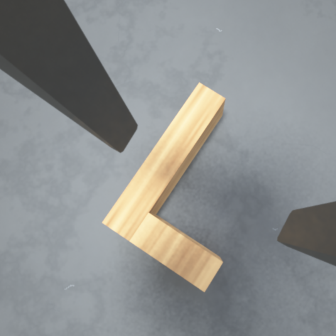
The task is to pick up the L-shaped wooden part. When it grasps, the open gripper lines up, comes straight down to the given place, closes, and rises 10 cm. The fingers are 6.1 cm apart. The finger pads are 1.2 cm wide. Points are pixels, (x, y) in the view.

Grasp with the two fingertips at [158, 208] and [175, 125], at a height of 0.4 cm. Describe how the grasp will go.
A finger hits the L-shaped wooden part on the way in.
